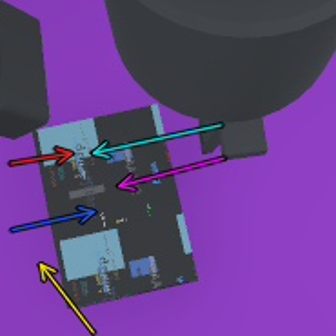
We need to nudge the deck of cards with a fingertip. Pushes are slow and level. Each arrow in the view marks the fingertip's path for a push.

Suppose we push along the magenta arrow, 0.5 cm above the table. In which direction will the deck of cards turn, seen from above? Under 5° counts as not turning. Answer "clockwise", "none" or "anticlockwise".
anticlockwise
